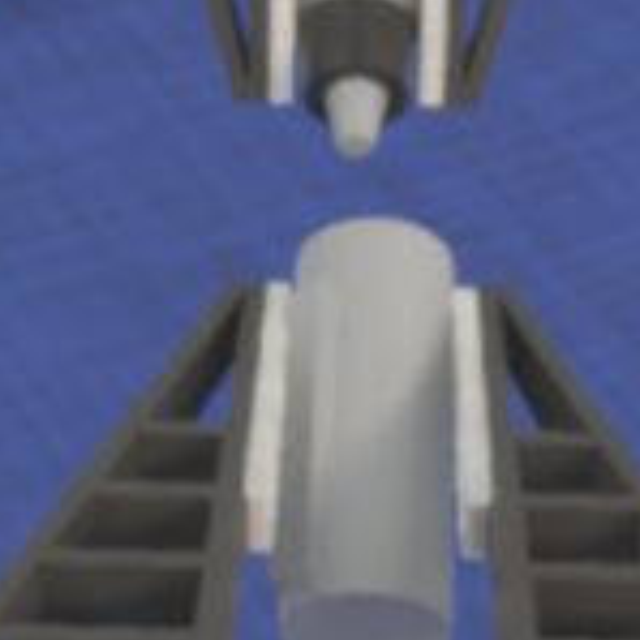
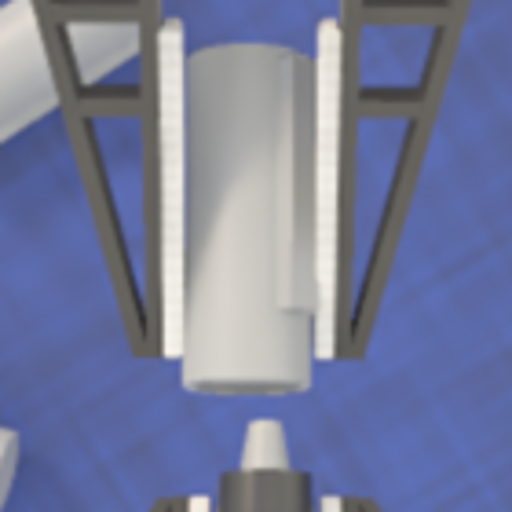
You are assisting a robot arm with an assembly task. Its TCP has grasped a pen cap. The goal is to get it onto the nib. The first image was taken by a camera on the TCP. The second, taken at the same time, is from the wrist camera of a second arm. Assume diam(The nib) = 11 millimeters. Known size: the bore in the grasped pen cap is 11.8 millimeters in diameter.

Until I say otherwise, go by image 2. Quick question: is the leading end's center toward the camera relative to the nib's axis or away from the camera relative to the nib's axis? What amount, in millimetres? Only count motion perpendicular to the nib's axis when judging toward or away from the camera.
Away, 11 mm

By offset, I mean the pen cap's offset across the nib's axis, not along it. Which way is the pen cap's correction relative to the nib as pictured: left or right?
Right

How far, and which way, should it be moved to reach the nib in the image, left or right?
2 mm right

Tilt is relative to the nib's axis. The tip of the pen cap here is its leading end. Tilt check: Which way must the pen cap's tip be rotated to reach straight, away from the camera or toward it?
The tip must be rotated 2.3° toward the camera.

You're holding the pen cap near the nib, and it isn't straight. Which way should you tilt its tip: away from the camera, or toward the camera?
toward
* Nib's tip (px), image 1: (355, 145)
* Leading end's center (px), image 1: (374, 263)
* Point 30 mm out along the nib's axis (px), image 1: (348, 437)
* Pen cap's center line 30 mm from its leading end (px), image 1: (367, 549)
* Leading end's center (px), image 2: (246, 388)
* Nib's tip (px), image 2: (265, 423)
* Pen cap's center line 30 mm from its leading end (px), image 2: (248, 129)
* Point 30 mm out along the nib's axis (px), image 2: (265, 151)
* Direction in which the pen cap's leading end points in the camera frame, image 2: [-0.01, 1.00, -0.09]
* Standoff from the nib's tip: 6 mm
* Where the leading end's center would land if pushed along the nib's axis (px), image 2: (246, 436)
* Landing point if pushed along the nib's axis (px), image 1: (375, 214)

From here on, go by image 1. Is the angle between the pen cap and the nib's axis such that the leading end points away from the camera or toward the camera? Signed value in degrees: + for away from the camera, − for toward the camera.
2.3

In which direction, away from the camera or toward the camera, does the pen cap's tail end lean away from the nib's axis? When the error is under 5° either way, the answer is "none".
none

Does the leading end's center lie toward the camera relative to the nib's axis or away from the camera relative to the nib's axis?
Away

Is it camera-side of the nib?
No.
